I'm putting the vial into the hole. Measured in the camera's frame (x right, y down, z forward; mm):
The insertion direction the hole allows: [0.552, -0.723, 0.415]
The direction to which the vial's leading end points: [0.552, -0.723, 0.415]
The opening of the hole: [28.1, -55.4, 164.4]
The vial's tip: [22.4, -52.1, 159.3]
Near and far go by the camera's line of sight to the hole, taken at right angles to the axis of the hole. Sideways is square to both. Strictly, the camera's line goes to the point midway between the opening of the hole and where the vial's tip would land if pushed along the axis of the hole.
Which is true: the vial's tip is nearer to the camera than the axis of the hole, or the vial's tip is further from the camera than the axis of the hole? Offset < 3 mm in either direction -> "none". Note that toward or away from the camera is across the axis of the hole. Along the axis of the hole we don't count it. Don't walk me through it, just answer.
none
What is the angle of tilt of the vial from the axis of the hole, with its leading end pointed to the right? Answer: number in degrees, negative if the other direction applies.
0
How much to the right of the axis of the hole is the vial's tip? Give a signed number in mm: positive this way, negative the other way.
-2.7
